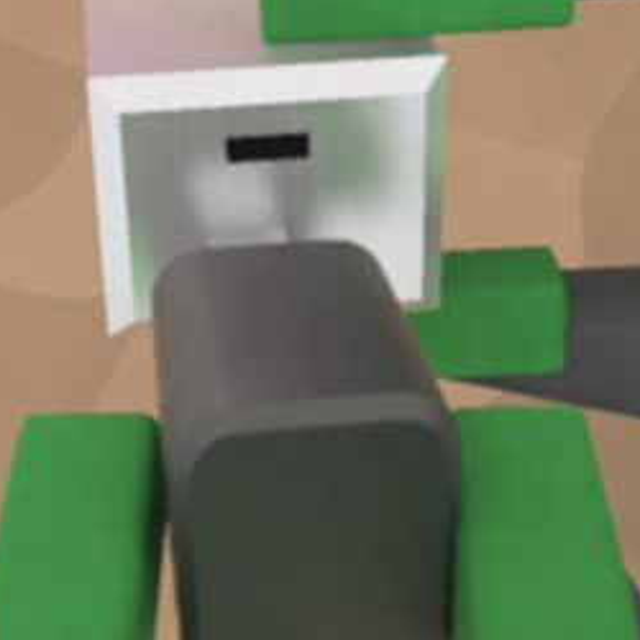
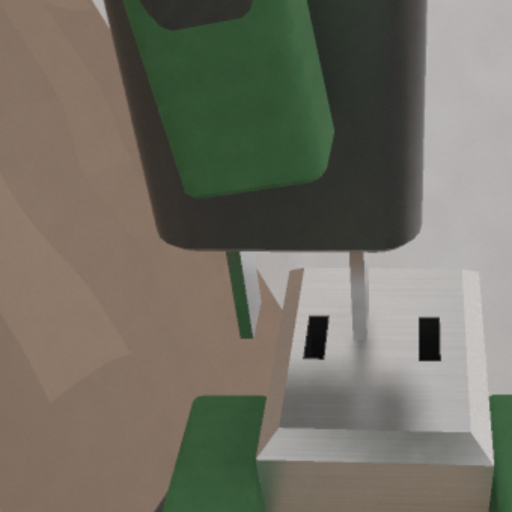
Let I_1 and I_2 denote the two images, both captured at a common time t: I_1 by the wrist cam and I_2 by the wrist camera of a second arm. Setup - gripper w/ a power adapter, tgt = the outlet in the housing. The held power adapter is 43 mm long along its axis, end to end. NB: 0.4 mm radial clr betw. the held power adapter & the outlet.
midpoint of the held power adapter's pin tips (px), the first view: (248, 300)
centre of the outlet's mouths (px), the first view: (269, 217)
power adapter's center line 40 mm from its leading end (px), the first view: (315, 564)
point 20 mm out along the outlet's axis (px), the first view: (302, 317)
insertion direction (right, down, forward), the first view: [-0.11, -0.43, 0.89]
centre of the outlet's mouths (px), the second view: (372, 337)
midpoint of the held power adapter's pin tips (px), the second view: (306, 322)
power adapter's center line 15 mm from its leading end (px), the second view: (295, 215)
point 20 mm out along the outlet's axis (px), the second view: (368, 187)
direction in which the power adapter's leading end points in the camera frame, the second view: [0.04, 0.74, 0.67]
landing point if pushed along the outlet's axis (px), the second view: (306, 323)
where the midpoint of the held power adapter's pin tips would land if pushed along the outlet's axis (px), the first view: (248, 299)
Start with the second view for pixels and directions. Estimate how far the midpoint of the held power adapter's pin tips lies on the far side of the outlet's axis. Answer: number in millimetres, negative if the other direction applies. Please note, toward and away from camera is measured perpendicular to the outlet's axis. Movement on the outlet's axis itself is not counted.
3.0
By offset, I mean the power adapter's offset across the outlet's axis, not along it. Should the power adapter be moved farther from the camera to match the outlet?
No
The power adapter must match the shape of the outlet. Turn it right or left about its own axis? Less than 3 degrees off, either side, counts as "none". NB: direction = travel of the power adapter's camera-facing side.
none
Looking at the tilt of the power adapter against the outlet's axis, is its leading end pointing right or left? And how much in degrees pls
0 degrees
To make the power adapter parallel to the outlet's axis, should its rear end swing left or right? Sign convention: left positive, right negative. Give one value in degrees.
0
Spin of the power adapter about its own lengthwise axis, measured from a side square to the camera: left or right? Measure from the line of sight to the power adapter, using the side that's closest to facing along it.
left
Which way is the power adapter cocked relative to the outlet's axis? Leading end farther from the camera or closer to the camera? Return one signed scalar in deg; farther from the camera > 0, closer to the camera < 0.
0
